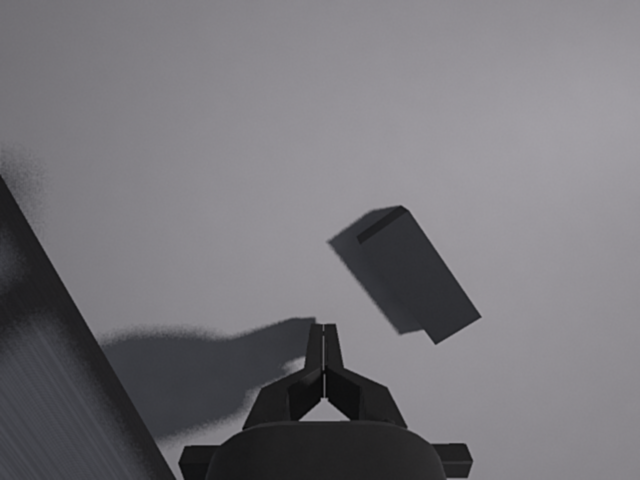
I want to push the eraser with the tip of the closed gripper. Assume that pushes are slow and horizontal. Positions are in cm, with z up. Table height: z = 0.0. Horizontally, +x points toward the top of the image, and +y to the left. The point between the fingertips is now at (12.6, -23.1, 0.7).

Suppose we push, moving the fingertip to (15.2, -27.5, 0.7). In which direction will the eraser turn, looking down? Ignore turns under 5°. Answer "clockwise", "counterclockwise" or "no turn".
counterclockwise

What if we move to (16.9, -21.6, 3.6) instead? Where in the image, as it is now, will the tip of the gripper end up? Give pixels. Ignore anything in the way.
(279, 276)

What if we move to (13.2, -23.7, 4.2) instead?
(342, 383)

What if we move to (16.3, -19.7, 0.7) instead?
(245, 264)

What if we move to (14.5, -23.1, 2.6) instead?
(324, 324)
